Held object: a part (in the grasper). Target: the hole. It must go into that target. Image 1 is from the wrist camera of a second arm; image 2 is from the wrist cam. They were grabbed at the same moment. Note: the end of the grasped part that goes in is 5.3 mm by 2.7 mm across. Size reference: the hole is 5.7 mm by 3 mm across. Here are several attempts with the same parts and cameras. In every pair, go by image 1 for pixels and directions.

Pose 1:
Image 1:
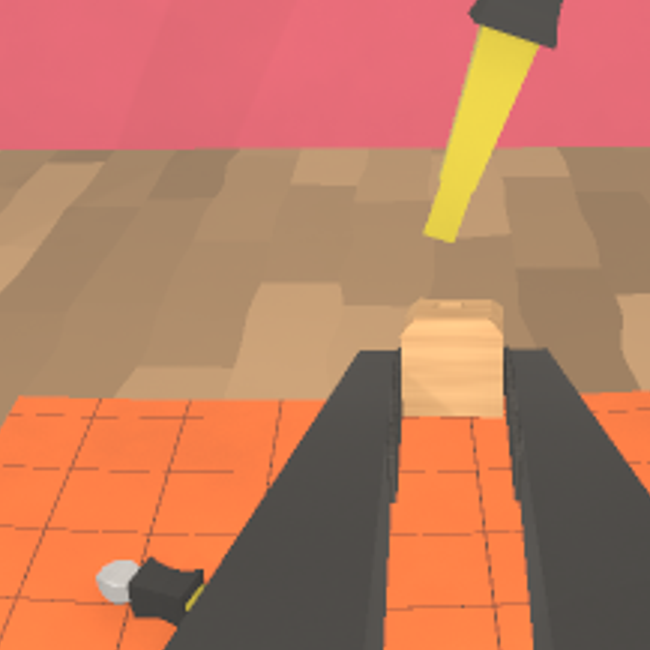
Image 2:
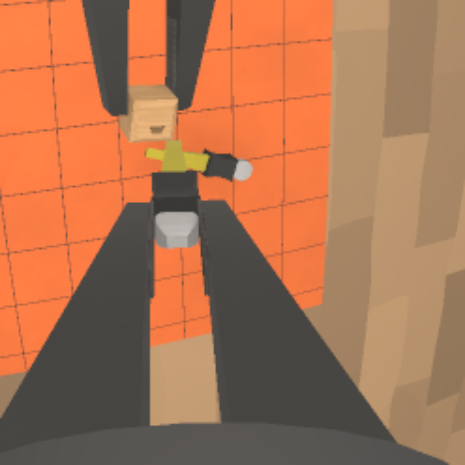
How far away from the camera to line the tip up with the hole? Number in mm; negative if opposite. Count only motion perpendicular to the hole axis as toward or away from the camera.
0.2

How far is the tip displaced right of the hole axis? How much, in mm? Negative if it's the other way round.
-1.9

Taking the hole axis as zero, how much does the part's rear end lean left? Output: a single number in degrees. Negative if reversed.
-19.2
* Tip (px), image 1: (437, 236)
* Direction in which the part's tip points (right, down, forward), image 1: [-0.33, 0.93, 0.19]
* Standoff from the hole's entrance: 11.8 mm

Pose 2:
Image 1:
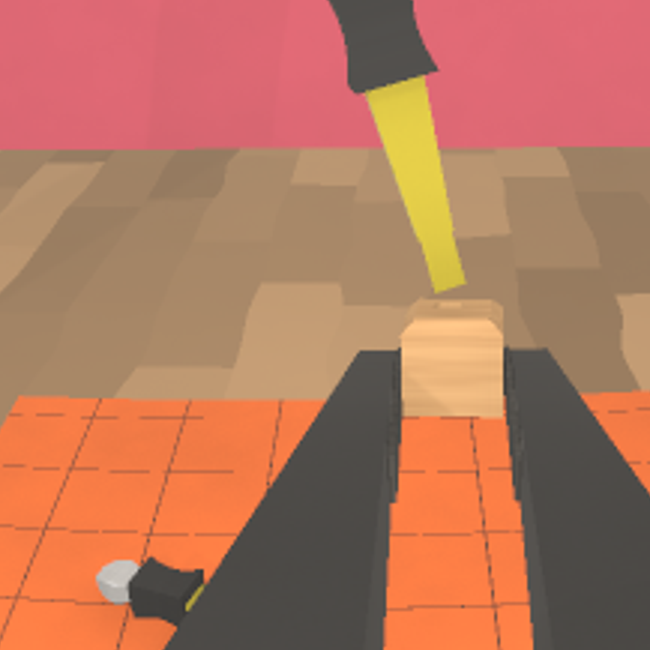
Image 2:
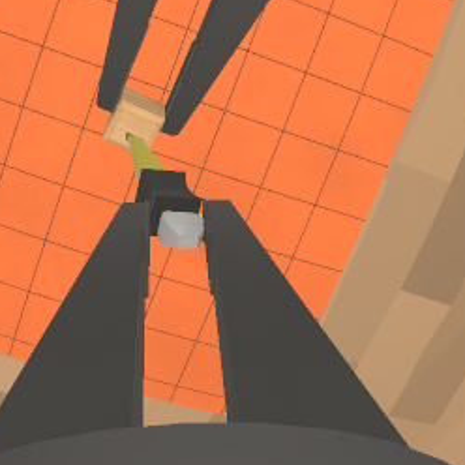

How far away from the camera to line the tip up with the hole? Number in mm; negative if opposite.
1.5

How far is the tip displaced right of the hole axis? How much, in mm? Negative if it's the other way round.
-0.1

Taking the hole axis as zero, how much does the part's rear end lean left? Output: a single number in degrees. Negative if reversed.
14.2
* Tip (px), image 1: (449, 286)
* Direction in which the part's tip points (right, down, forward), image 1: [0.25, 0.95, 0.21]
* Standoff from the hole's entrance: 3.6 mm

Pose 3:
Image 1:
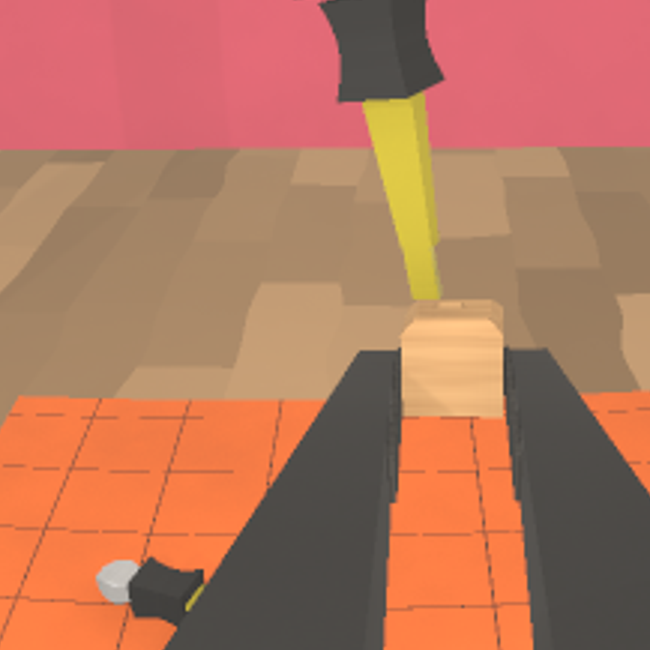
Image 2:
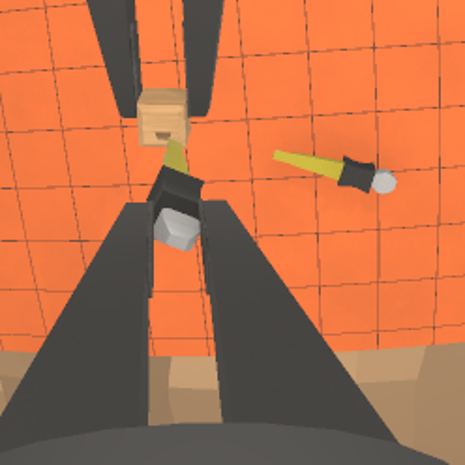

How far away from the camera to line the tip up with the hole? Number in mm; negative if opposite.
-2.7

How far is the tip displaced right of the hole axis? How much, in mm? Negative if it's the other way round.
-3.4

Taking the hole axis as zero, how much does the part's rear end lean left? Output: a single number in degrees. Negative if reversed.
9.3
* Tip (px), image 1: (429, 296)
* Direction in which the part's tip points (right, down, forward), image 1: [0.16, 0.96, 0.22]
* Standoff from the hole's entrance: 0.6 mm

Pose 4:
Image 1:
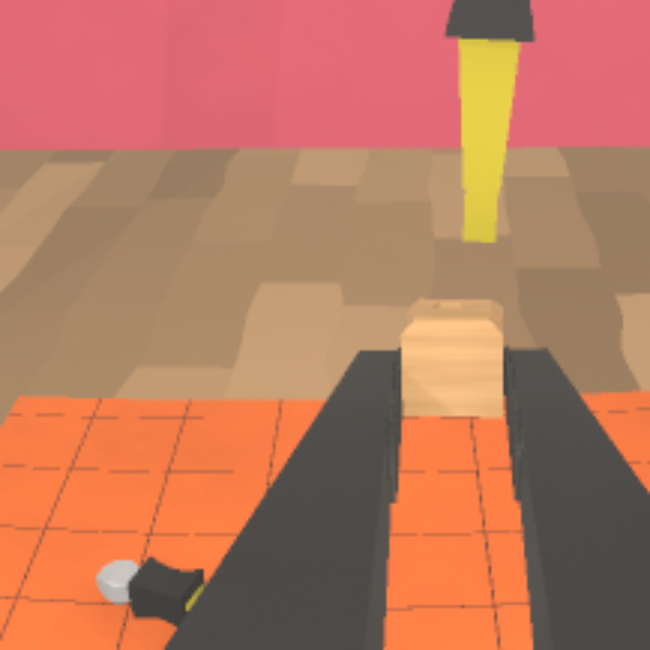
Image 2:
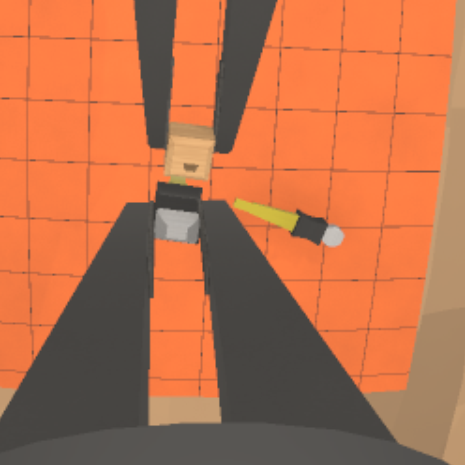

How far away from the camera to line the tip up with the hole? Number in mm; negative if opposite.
0.2

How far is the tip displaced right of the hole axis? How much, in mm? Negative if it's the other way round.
4.9

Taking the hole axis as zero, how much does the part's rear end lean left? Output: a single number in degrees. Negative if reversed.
-2.6
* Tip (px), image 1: (479, 238)
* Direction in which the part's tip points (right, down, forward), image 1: [-0.05, 0.93, 0.36]
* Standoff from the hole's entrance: 11.4 mm

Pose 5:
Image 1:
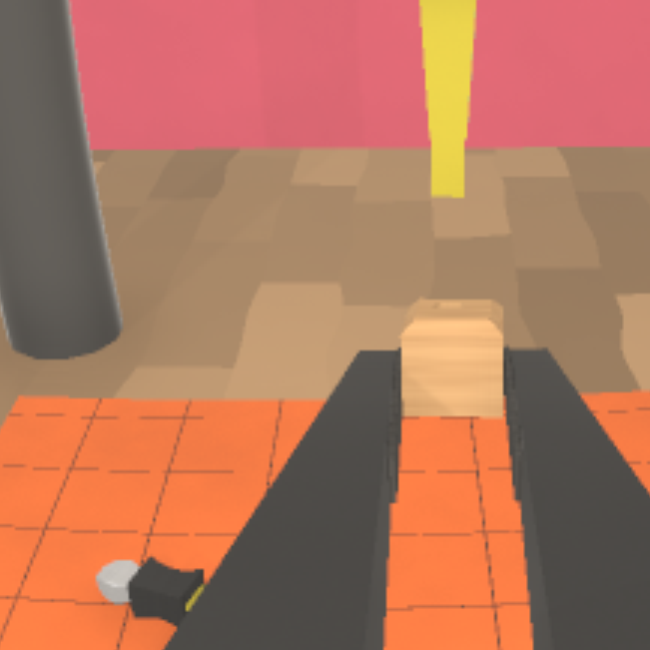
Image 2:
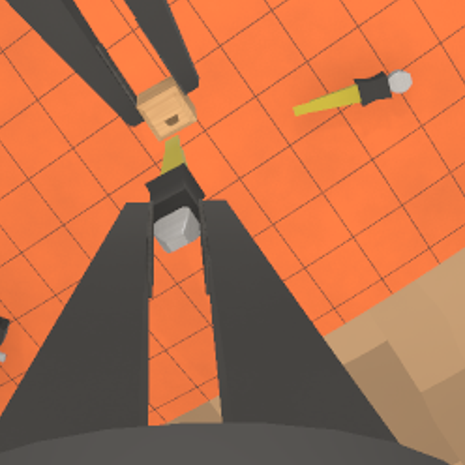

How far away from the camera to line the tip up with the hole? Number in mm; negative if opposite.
-0.1

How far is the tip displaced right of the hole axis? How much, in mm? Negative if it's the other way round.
-0.1

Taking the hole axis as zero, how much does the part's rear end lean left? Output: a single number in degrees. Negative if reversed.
-0.3
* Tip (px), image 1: (448, 195)
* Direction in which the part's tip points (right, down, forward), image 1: [0.00, 0.99, 0.13]
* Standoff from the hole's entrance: 18.6 mm
